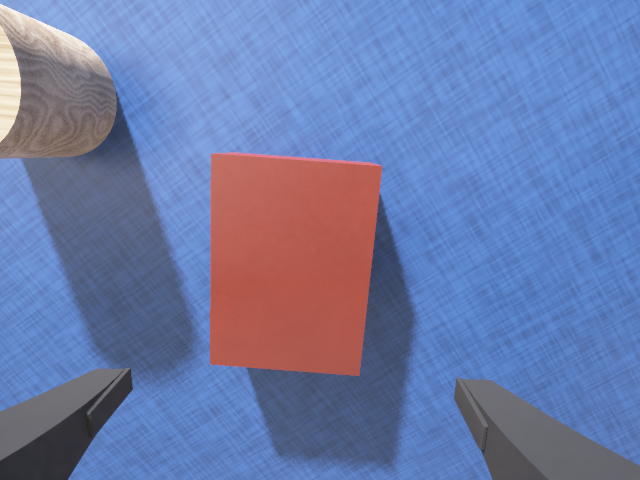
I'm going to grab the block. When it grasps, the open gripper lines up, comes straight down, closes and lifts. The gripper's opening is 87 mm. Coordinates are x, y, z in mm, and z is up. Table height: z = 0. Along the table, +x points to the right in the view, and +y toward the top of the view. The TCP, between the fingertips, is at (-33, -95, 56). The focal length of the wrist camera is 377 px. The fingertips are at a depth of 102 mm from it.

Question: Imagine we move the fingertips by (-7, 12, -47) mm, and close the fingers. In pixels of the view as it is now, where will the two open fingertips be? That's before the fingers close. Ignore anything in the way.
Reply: (173, 278) and (399, 284)

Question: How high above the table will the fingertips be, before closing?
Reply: 9 mm

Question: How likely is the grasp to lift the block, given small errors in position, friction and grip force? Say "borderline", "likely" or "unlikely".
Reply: likely

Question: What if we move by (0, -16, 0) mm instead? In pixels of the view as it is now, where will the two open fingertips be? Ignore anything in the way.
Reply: (139, 430) and (449, 439)

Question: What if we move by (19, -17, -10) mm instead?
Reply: (217, 409) and (503, 418)
